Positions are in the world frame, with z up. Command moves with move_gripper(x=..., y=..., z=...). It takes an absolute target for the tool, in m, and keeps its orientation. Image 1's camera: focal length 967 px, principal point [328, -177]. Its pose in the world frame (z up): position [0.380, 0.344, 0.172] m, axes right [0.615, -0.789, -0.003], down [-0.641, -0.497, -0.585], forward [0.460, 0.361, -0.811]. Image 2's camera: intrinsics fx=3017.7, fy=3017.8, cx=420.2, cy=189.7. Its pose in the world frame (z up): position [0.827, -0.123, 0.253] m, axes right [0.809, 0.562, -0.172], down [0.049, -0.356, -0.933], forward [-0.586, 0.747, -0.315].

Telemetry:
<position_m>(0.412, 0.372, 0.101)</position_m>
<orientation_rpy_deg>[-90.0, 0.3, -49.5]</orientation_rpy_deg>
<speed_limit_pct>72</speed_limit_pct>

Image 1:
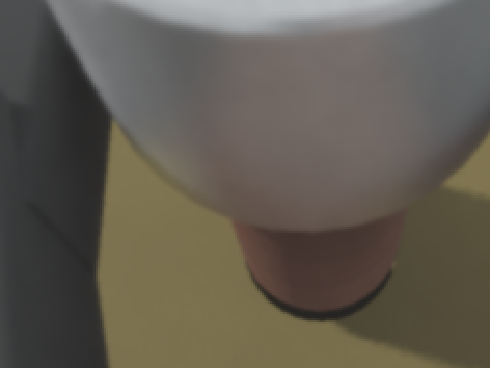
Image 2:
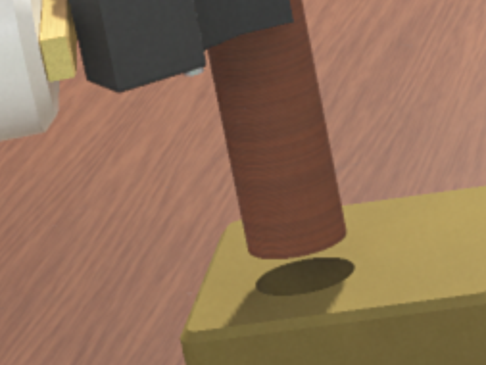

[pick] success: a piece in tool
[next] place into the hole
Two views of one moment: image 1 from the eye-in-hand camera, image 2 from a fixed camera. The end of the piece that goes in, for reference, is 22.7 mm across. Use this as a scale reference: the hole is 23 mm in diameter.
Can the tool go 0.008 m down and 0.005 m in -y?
move_gripper(x=0.412, y=0.367, z=0.093)
